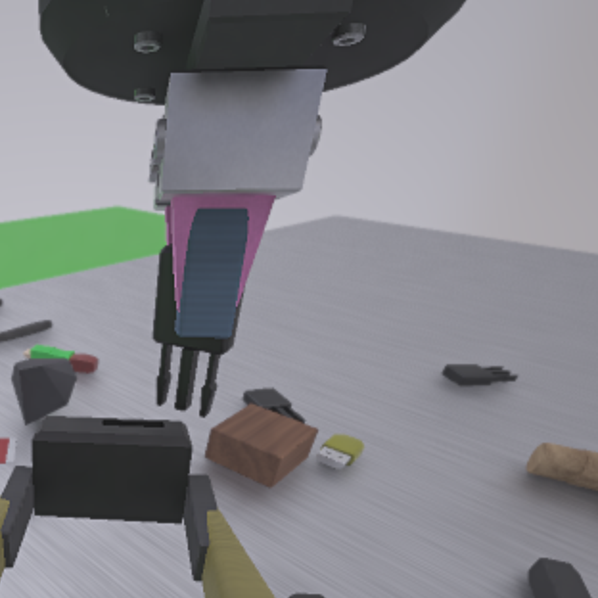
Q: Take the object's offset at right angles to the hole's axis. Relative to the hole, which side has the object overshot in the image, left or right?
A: Right

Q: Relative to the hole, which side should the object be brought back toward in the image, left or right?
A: Left

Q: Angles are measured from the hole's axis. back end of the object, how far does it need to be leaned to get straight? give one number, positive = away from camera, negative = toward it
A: +10°

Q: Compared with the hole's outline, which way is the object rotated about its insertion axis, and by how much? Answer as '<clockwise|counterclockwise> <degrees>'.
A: clockwise 28

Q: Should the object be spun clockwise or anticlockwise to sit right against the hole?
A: anticlockwise

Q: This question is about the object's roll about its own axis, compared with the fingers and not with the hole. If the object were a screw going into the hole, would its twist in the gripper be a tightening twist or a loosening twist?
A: It would be a tightening twist of 28 degrees.
